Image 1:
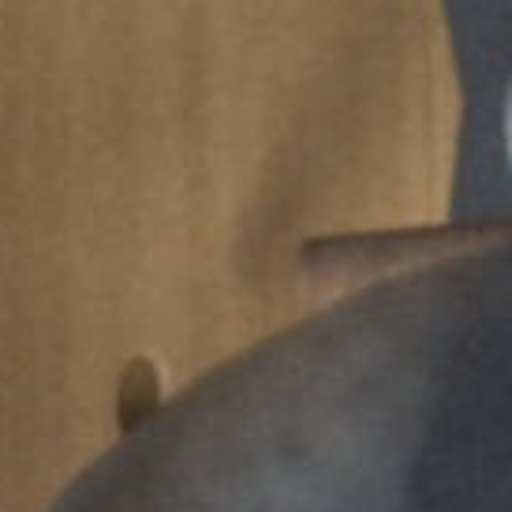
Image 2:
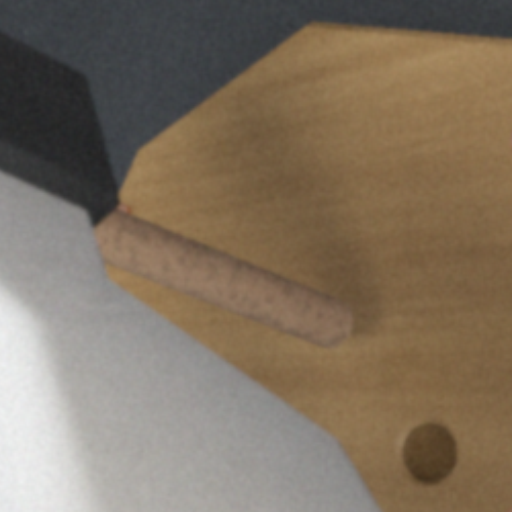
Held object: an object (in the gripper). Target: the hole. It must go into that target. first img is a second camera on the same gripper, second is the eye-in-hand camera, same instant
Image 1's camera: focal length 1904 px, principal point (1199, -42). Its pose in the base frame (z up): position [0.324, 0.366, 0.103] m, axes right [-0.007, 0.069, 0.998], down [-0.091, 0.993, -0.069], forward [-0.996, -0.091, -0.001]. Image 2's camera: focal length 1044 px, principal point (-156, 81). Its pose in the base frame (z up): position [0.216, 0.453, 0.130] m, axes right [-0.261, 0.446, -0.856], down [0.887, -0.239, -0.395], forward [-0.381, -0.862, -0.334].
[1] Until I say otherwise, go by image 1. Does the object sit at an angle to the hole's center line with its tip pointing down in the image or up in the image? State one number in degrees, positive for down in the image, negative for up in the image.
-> 2
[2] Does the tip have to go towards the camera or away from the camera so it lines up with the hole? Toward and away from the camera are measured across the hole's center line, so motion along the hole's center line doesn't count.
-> towards
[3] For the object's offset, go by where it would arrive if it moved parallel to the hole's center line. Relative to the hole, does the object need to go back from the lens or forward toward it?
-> Forward toward the lens, 10.9 mm.
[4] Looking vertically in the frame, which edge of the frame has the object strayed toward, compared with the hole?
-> The top edge
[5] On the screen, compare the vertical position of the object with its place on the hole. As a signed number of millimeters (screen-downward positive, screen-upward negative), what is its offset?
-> -7.9 mm
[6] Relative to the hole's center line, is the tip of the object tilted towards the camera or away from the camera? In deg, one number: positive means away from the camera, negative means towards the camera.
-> 2
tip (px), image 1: (313, 273)
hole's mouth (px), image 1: (144, 399)
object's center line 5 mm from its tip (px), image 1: (380, 267)
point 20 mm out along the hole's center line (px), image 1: (439, 379)
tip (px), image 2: (331, 323)
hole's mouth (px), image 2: (425, 451)
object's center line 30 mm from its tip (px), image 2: (112, 236)
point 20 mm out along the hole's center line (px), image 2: (284, 392)
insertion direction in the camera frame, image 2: [0.86, 0.40, 0.33]
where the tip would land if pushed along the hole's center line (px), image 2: (371, 341)
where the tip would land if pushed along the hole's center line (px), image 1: (229, 279)
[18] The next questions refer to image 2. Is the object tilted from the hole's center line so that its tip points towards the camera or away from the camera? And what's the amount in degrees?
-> towards, 1°
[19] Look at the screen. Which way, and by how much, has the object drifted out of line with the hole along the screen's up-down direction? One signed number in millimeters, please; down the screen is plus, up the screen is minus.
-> -8.3 mm
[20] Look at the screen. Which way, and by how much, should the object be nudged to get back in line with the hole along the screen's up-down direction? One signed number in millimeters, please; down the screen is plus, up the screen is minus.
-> +8.3 mm
